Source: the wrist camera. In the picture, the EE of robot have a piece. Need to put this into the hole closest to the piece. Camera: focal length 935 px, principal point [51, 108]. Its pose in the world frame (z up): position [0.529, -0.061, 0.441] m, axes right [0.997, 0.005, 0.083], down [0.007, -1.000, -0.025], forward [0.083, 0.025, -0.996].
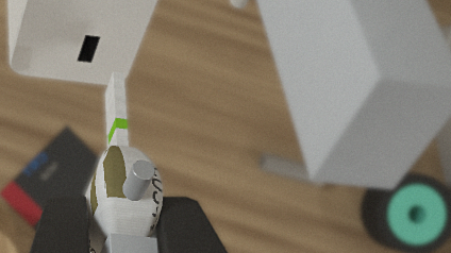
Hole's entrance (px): [88, 49]
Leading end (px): [114, 82]
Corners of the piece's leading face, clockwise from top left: [113, 70], [124, 72], [115, 93], [104, 92]
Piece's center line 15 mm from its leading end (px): [119, 178]
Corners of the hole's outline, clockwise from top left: [85, 35], [99, 37], [91, 62], [77, 60]
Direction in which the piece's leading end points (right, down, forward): [0.00, -0.78, 0.63]
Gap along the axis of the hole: 8 mm
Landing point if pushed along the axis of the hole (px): [108, 40]
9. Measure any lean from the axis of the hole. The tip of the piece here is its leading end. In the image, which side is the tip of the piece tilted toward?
Right
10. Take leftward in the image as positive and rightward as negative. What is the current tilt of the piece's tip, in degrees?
-4°
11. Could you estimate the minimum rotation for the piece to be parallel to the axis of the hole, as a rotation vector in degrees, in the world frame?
[-4, 2, 2]
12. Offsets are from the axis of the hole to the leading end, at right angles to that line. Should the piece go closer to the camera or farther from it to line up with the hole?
Farther
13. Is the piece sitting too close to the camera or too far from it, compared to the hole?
Too close
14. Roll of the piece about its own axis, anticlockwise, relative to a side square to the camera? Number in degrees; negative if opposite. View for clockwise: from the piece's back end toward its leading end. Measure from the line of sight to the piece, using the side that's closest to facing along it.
-16
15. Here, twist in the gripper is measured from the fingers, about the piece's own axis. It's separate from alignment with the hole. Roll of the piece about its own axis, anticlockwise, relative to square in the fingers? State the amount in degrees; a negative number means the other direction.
-12
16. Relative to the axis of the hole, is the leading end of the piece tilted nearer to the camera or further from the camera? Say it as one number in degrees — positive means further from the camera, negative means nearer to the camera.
-3
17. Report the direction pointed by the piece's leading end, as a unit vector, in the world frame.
[0.05, 0.80, -0.60]
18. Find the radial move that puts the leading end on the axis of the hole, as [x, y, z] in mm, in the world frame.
[-2.6, -1.1, -1.3]
